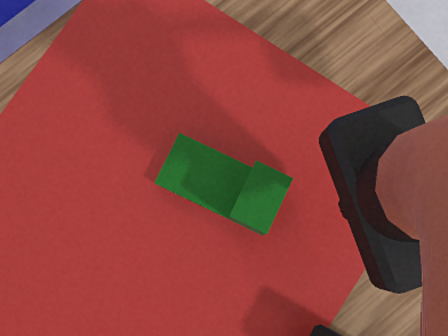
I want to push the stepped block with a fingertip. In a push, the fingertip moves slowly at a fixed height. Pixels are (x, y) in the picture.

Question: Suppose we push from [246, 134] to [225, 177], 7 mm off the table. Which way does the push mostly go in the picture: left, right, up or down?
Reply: down

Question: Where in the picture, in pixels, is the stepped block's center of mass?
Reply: [241, 192]

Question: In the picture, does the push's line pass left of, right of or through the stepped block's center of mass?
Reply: Left of it

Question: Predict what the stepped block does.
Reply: It slides, and turns counterclockwise by about 25° (seen from above).
